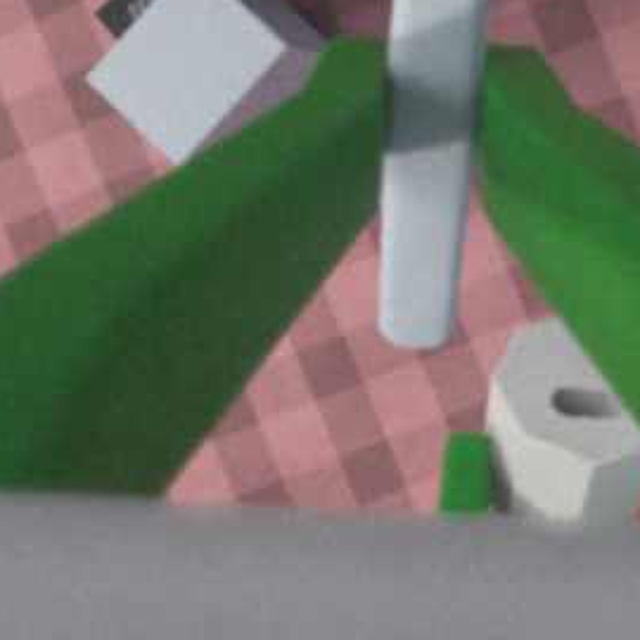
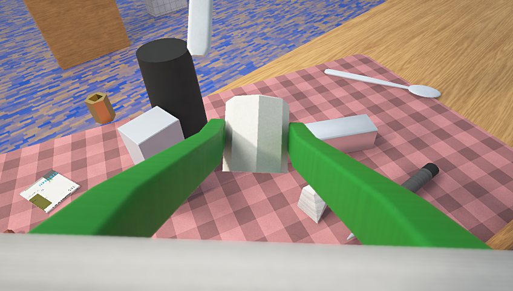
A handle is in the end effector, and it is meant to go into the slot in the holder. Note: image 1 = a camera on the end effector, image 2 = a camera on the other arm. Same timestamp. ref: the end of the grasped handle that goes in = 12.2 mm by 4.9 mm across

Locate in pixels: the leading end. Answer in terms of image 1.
(416, 340)
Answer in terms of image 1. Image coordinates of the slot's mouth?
(588, 402)
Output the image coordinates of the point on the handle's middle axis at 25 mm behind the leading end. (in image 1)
(423, 246)
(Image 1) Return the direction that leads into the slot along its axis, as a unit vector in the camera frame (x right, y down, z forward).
[-0.04, 0.72, 0.69]
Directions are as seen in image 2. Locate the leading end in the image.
(198, 56)
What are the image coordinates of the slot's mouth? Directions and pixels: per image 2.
(258, 100)
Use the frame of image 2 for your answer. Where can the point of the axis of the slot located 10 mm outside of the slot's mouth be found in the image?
(259, 82)
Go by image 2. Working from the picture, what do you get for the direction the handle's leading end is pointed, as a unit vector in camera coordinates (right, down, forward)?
[-0.04, 1.00, -0.02]
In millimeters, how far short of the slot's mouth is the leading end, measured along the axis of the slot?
21 mm
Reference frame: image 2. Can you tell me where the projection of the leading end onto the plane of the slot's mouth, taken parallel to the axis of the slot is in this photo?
(196, 96)
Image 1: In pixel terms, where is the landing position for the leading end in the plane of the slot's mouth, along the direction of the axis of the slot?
(411, 413)
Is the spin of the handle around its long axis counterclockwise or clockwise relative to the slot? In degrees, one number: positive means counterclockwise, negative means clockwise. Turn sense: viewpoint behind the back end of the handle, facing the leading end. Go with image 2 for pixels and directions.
-1
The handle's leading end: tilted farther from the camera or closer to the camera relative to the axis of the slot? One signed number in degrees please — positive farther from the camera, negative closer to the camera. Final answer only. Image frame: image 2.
+4
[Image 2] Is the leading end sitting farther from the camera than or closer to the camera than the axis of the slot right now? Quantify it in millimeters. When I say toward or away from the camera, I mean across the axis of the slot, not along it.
1 mm closer
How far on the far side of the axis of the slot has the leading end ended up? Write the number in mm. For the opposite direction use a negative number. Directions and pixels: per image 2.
-1
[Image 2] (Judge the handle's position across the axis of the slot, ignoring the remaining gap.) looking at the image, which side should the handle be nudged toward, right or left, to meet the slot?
right
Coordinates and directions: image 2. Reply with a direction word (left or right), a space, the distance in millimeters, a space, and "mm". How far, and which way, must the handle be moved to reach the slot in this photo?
right 32 mm
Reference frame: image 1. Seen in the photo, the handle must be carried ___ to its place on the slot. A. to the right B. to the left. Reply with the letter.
A
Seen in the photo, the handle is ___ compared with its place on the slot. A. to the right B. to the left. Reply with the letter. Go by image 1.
B
